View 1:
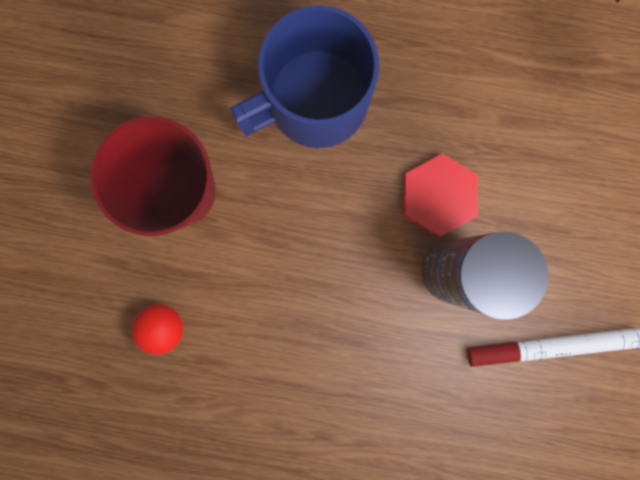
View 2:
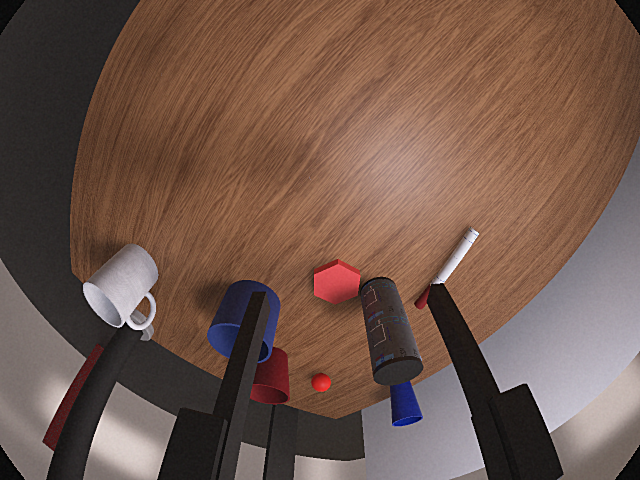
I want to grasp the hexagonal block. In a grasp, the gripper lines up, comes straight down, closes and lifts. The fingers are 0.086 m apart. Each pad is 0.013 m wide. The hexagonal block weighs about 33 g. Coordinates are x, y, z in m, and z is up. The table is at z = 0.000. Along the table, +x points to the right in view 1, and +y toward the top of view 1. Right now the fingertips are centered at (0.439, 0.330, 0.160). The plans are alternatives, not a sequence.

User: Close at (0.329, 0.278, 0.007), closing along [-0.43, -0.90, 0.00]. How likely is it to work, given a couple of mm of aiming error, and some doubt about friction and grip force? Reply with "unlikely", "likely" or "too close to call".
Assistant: likely

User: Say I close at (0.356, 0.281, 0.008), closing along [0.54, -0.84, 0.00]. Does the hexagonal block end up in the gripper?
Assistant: Yes.

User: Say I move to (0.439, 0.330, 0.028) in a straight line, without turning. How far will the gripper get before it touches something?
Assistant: All the way
